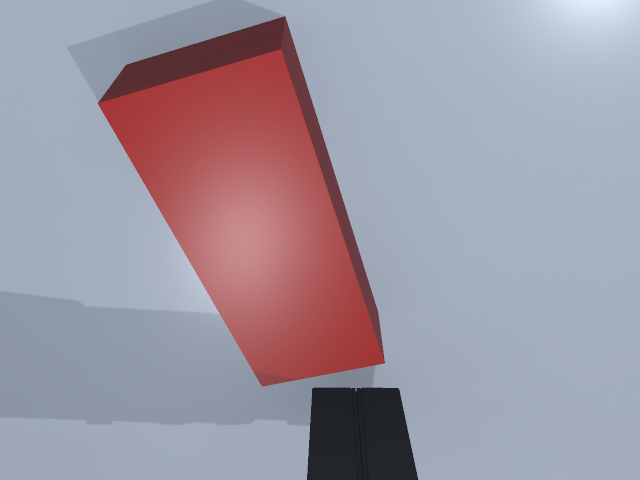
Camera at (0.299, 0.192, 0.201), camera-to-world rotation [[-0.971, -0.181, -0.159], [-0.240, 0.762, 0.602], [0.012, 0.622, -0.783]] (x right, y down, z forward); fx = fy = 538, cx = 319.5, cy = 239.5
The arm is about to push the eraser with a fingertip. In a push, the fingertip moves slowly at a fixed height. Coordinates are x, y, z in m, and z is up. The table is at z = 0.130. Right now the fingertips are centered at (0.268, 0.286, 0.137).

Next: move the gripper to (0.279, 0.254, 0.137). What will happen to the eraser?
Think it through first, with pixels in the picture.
The push goes from (352, 421) to (343, 308).
In the picture, it goes mostly up.
The center of mass is at (271, 232). Projected to the push's height, it's at (271, 237).
The push's line passes right of the center of mass.
Pushing up, right of the center of mass, turns it counterclockwise.
Answer: It slides, and turns counterclockwise by about 5° (seen from above).

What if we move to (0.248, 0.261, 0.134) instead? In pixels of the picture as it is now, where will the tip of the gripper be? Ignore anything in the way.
(487, 348)

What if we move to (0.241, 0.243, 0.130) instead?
(563, 269)
